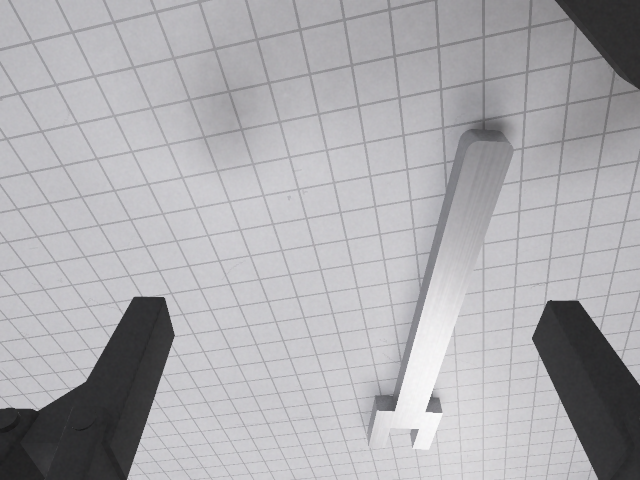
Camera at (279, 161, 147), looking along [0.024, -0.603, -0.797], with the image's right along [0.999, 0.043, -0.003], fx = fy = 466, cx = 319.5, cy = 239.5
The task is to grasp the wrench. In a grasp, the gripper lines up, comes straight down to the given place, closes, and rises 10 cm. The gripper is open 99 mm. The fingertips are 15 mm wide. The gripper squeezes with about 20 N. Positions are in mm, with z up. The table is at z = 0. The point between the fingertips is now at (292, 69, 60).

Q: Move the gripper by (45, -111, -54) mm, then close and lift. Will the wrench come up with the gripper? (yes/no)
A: yes

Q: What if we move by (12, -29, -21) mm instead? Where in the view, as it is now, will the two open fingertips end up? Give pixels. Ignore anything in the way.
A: (233, 332) and (523, 335)

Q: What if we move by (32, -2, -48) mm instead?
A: (296, 225) and (576, 228)

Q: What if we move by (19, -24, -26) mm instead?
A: (256, 313) and (543, 315)

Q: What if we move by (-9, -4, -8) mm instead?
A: (149, 307) and (494, 310)

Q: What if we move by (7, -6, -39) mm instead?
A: (221, 244) and (510, 247)

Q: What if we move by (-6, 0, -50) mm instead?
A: (191, 212) and (471, 215)

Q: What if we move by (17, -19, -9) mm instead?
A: (242, 339) and (562, 342)
